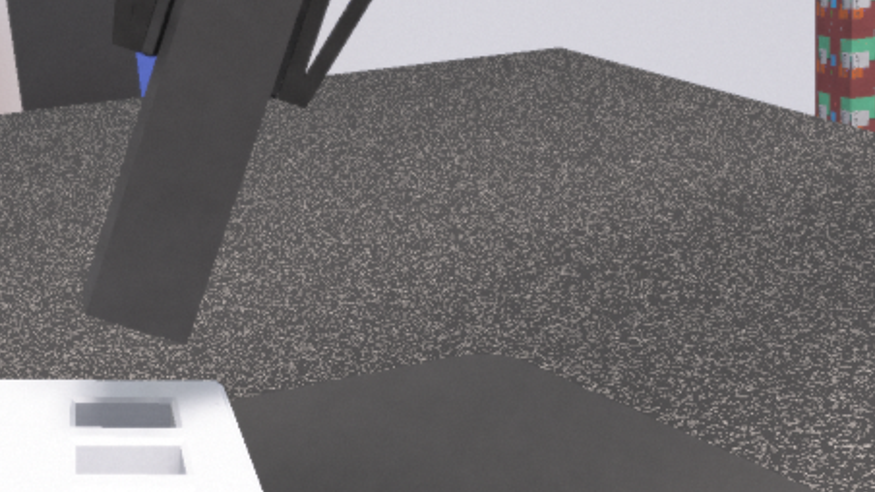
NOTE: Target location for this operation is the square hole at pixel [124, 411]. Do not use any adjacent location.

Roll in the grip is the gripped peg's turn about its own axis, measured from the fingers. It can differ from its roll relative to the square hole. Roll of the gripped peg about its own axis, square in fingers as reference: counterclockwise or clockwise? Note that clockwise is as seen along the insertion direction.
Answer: counterclockwise
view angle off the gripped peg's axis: 78.5°
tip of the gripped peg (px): [132, 318]
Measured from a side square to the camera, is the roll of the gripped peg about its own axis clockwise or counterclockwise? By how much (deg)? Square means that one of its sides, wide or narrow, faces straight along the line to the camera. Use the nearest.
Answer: 7.6° counterclockwise
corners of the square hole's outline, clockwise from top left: [75, 397], [170, 398], [177, 426], [75, 425]
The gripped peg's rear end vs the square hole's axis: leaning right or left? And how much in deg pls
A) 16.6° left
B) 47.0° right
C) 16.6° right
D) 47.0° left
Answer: C
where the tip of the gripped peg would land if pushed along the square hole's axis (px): [130, 429]
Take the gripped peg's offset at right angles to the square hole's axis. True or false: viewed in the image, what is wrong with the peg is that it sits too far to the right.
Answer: True
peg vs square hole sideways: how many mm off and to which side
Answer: 0.7 mm, right
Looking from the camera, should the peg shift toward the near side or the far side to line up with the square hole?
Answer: Far side
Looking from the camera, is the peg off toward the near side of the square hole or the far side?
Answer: Near side
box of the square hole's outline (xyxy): [75, 397, 177, 426]
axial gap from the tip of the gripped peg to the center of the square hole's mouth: 12.6 mm
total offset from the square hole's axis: 6.8 mm
